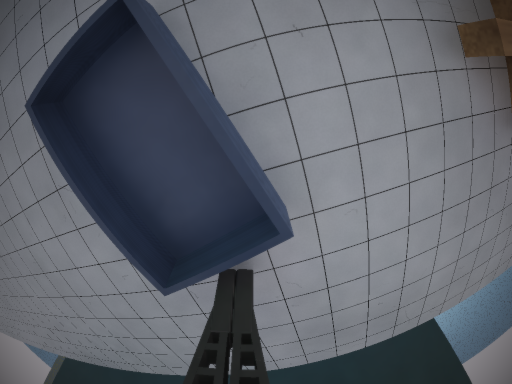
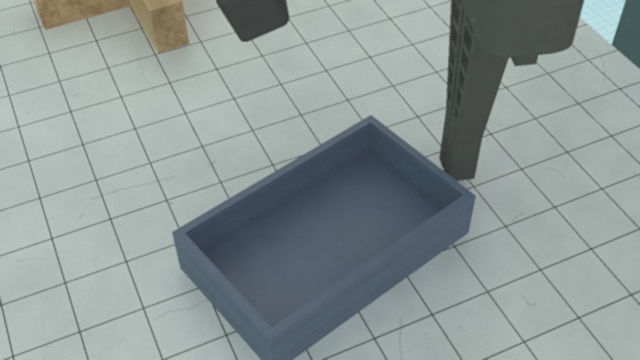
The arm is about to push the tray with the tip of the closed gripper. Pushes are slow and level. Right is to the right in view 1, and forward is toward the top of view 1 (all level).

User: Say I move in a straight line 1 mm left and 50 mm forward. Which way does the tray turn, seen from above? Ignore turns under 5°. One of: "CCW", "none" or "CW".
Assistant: CCW

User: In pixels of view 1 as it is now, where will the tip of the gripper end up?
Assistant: [229, 193]
